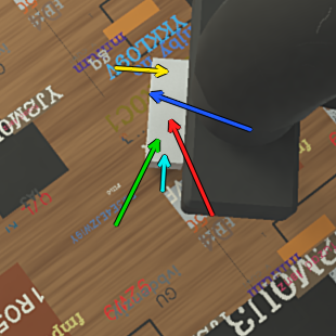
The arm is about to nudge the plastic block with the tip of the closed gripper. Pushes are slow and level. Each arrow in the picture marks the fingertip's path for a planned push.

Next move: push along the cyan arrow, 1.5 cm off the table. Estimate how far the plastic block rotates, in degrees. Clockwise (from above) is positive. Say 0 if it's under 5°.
0
